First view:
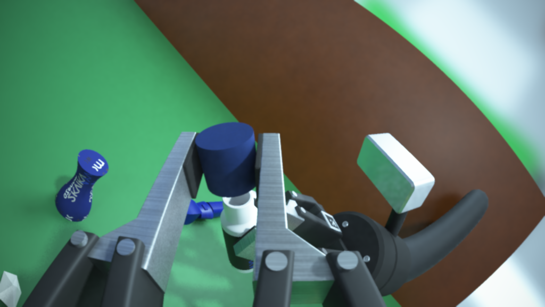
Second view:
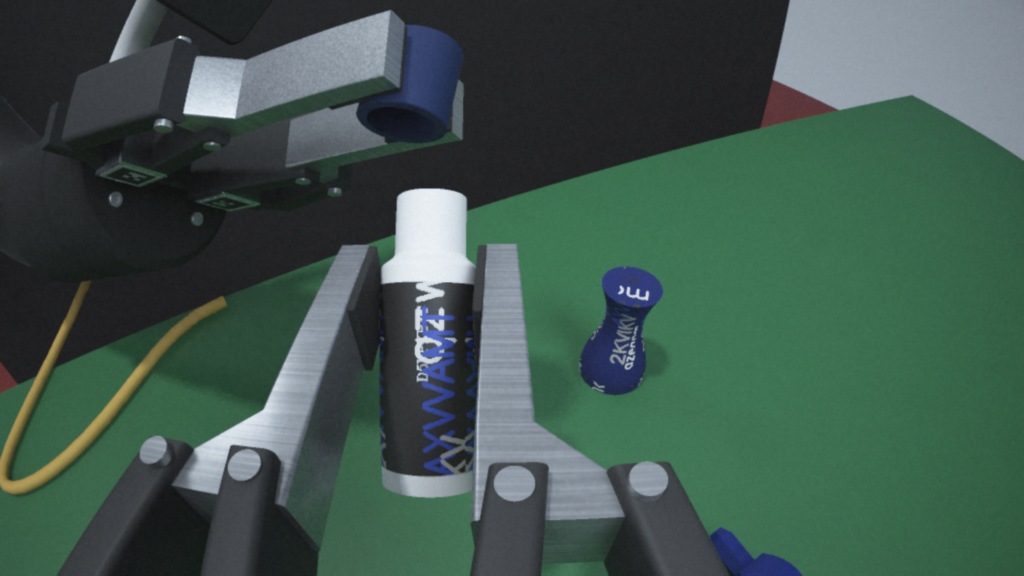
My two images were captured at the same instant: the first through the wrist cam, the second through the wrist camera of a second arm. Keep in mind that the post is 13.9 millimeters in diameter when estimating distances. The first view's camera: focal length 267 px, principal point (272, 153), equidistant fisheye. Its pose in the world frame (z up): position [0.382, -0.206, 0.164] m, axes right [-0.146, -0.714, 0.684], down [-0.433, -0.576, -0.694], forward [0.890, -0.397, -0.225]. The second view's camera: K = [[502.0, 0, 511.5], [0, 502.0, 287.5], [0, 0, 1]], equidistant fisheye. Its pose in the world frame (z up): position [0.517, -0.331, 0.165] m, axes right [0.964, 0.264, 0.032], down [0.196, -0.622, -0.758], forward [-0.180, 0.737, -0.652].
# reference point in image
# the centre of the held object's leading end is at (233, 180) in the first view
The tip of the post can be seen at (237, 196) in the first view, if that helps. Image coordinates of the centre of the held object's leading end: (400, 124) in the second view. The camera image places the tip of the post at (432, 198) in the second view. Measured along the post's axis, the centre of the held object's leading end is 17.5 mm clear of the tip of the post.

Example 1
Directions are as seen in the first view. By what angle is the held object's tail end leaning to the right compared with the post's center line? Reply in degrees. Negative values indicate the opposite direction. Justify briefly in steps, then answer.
Leading end at (233, 180)
10 mm back along its center line: (228, 158)
If it were straight, that would be at (231, 160)
The difference has a component of 2.2 px to the left
At about 2.81 px/mm, that's 2.2 / 2.81 = 0.8 mm
Its tail end leans asin(0.8 / 10) = 5° that way, so its leading end points to the right
So: -5

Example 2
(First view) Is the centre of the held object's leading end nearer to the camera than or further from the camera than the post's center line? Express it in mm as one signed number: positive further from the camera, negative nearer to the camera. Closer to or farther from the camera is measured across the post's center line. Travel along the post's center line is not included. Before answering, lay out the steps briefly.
The first view: leading end at (233, 180), post at (237, 196)
The second view: leading end at (400, 124), post at (432, 198)
Let g be the gap along the axis, d the offset away from the first view's camera, and s the offset to the right in the first view
s ≈ -1.1 mm
In the first view it looks 6.0 mm out along the axis: 0.68 g + 0.73 d = 6.0
In the second view it looks 16.0 mm out along the axis: 0.96 g + 0.08 d + 0.25 s = 16.0
Solving: g = 17.6 mm, d = -8.2 mm
So: -8.2

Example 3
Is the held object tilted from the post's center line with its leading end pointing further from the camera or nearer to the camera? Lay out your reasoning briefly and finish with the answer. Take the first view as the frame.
If it were straight, the held object would be seen about 46° from end-on
It's seen about 54° from end-on
Its tail end leans 54 - 46 = 8° further from the camera, so its leading end points nearer to the camera
So: nearer
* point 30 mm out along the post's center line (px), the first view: (232, 141)
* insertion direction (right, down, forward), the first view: [-0.02, 0.79, 0.62]
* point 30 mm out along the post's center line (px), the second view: (438, 67)
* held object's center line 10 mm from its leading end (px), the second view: (411, 85)
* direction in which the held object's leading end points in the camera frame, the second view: [-0.15, 0.98, -0.15]
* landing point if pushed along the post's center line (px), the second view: (396, 201)
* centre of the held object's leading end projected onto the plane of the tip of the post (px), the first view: (236, 210)

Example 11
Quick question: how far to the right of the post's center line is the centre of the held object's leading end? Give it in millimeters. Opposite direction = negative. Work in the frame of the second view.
-7.3

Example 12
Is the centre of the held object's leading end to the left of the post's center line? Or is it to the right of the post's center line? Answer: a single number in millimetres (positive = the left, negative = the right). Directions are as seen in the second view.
7.3

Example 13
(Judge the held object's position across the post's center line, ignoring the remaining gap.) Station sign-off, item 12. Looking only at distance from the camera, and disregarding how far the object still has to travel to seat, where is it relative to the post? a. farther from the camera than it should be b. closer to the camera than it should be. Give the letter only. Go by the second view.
a

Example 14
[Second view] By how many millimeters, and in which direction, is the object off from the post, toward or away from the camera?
3.6 mm away from the camera
